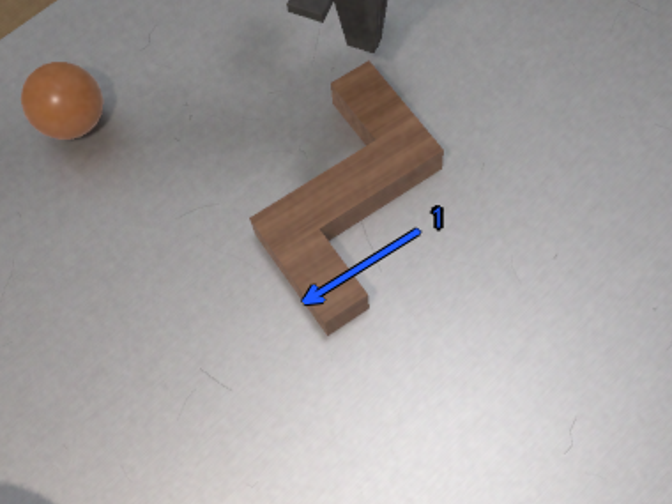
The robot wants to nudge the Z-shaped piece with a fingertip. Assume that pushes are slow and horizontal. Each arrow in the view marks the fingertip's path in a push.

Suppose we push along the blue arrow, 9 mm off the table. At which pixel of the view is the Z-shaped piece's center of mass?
(349, 192)

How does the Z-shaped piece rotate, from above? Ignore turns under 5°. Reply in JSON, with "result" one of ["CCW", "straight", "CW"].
{"result": "CW"}
